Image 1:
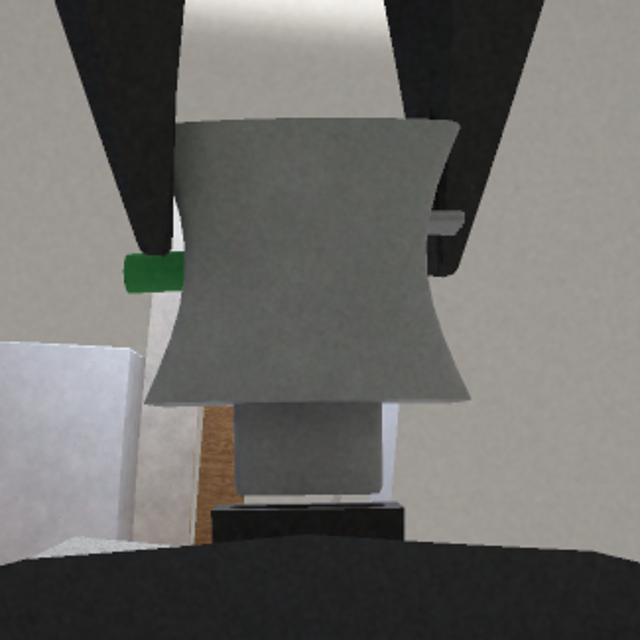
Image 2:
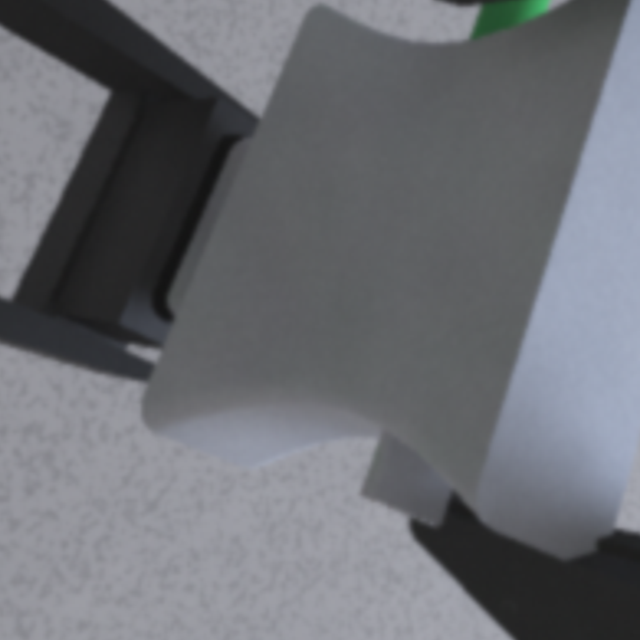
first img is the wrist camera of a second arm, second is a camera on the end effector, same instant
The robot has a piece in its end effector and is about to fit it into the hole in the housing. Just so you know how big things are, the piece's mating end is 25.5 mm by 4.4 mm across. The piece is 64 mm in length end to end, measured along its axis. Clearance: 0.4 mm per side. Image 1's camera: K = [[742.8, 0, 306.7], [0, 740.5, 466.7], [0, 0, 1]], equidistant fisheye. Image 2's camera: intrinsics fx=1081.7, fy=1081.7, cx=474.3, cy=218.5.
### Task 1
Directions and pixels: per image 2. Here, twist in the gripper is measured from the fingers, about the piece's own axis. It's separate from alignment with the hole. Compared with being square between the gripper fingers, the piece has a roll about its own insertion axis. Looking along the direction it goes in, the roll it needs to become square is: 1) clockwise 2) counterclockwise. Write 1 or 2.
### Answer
2
